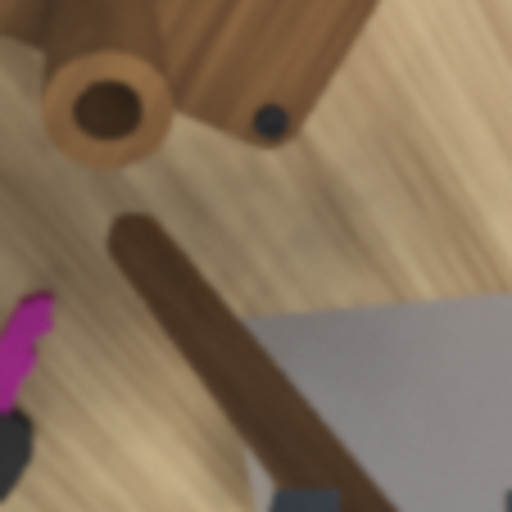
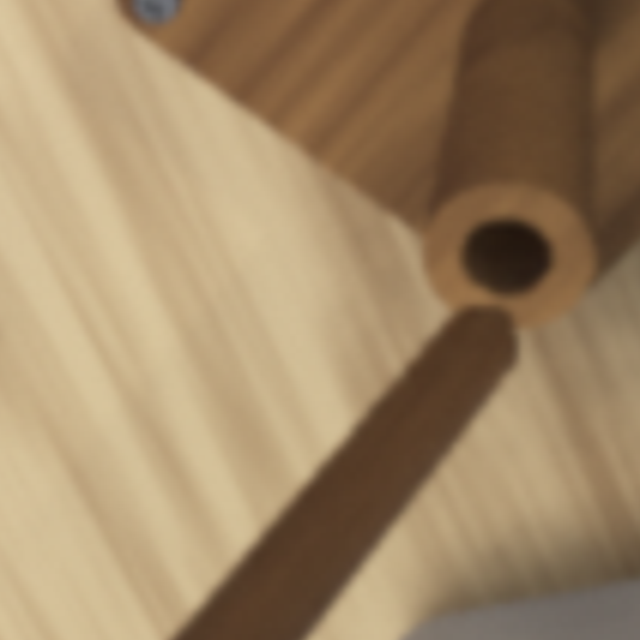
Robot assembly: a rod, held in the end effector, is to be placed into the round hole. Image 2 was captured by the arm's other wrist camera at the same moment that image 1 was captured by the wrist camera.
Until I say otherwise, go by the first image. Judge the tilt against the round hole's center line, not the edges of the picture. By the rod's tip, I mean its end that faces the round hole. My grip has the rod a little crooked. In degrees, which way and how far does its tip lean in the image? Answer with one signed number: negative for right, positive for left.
17°

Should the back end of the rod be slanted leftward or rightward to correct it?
It should be slanted leftward.

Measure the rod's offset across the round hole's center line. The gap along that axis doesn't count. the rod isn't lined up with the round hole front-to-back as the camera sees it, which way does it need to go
forward, toward the camera

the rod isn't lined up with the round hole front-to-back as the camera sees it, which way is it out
back, away from the camera

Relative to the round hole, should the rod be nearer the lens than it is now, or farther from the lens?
Nearer
